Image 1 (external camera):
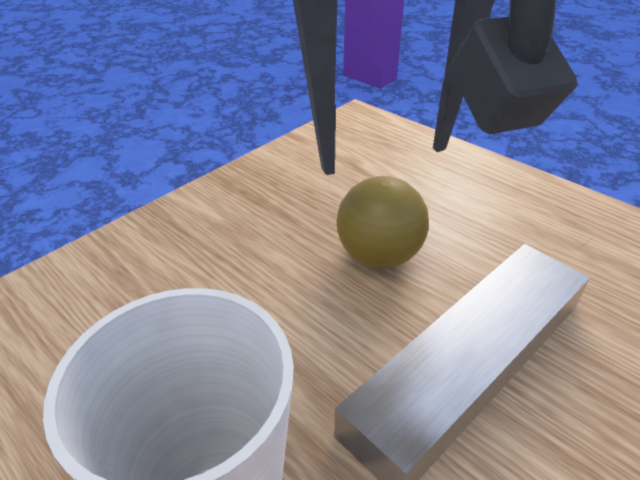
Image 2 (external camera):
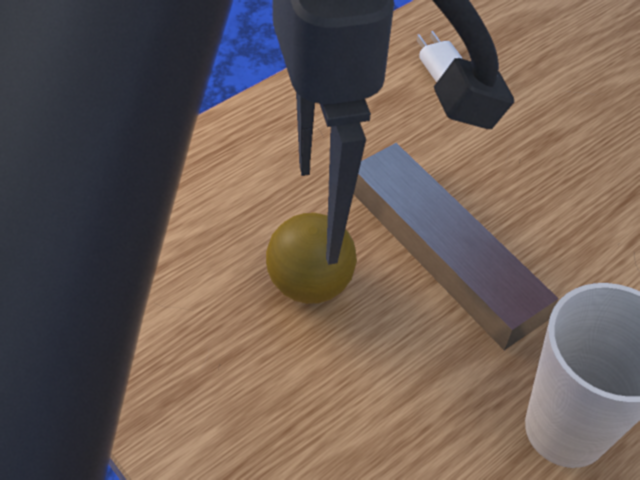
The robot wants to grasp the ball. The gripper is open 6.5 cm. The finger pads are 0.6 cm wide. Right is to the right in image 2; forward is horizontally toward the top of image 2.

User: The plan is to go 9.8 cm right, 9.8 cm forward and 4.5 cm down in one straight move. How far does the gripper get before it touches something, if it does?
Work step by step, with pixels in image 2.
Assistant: Path of the gripper's tip: (317, 215) to (452, 151)
Height above the table: 7.7 cm to 3.2 cm
Nothing is in the way.
Answer: All the way
